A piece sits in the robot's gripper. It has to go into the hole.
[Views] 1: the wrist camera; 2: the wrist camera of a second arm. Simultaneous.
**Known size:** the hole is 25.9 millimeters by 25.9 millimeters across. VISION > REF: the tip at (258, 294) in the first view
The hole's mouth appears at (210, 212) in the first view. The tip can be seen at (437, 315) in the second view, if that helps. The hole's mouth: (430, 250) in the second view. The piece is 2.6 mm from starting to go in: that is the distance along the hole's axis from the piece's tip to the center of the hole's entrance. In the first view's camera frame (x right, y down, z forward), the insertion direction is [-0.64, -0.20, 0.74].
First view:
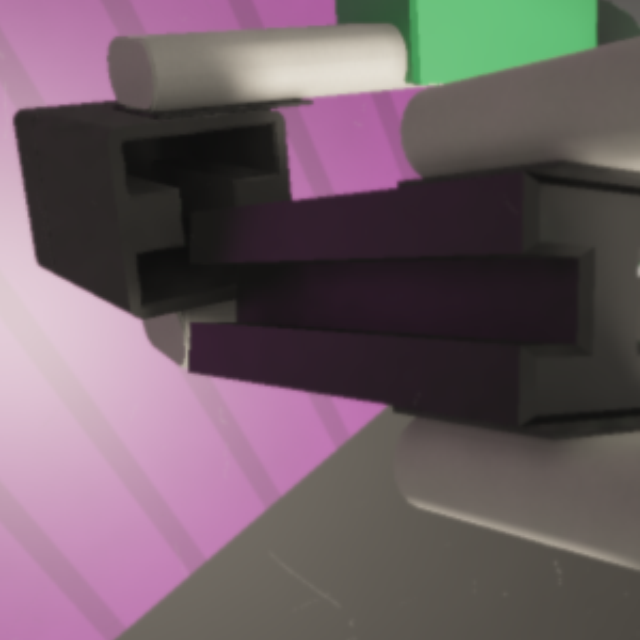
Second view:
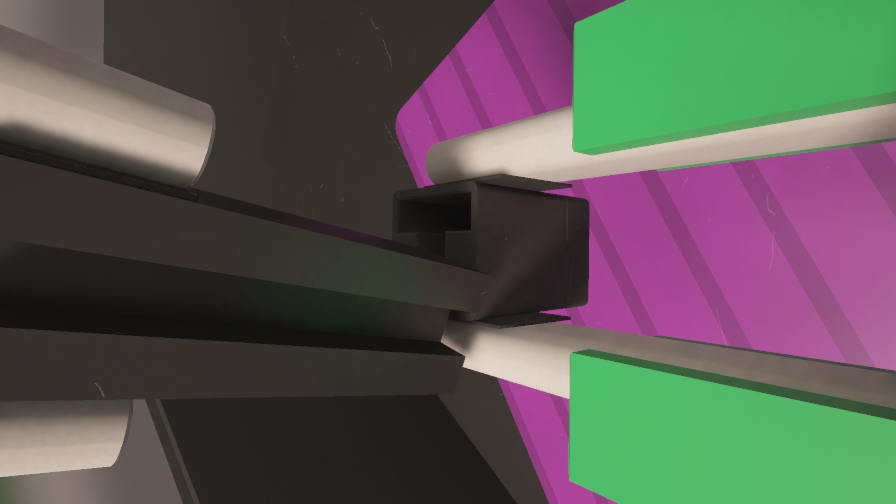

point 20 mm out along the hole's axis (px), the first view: (272, 230)
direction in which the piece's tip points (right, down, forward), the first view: [-0.64, -0.02, 0.77]
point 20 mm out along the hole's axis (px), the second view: (358, 249)
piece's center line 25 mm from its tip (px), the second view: (342, 301)
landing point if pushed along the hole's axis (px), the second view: (445, 314)
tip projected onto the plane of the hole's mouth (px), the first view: (250, 291)

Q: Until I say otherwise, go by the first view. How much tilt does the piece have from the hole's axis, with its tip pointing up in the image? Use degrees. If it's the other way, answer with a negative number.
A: -10

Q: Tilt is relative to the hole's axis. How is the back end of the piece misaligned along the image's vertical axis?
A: Tilted up

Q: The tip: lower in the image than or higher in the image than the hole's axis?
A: lower

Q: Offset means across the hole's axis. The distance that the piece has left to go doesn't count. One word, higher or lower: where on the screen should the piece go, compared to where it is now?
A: higher

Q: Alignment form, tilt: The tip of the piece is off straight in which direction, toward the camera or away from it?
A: The tip is off straight by 4° away from the camera.

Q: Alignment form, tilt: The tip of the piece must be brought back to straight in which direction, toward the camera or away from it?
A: The tip must be brought back 4° toward the camera.

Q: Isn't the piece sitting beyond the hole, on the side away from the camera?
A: Yes

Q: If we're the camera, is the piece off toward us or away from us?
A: away from us

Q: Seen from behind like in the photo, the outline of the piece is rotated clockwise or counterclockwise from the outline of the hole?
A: clockwise

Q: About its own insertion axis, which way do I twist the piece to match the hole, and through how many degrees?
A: Counterclockwise, through 13 degrees.
